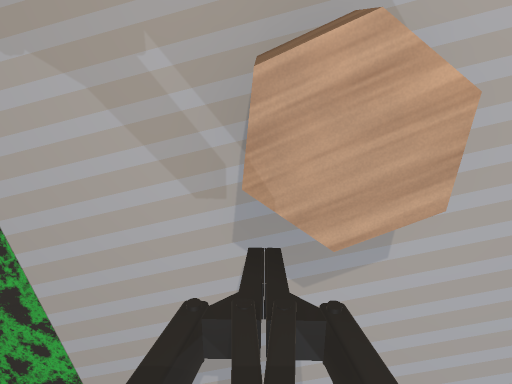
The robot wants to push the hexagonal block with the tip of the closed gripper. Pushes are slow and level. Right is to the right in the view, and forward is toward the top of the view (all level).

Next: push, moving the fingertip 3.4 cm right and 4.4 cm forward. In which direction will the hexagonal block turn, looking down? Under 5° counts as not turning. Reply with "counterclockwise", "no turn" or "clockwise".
counterclockwise
